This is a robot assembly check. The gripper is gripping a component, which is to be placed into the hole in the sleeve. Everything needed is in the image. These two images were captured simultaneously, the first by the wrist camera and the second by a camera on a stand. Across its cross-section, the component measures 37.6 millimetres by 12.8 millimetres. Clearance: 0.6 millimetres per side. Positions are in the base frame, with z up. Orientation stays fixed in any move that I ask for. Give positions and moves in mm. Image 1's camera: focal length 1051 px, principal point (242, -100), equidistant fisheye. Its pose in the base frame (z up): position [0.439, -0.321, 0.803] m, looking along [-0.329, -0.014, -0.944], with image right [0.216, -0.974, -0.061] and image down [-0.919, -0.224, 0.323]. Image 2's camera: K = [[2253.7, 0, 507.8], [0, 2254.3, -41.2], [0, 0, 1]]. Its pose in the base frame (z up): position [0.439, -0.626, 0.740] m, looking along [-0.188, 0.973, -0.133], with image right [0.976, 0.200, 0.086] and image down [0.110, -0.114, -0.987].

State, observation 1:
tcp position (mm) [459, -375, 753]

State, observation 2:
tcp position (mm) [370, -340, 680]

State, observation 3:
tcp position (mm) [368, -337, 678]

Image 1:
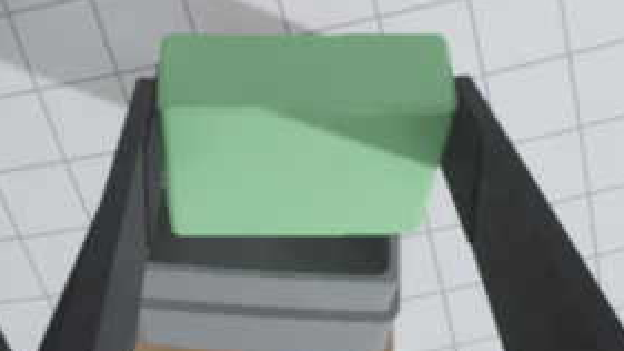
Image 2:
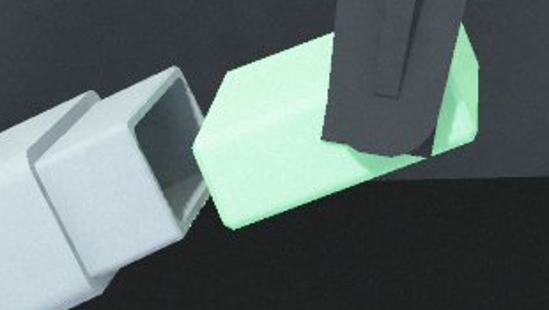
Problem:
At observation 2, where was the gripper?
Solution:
[370, -340, 680]

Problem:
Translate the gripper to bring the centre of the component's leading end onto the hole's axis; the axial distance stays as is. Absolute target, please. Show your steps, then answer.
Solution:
Now at [368, -337, 678]
Move by [-2, 4, 2]
x: 368 - 2 = 366
y: -337 + 4 = -333
z: 678 + 2 = 680
So: [366, -333, 680]
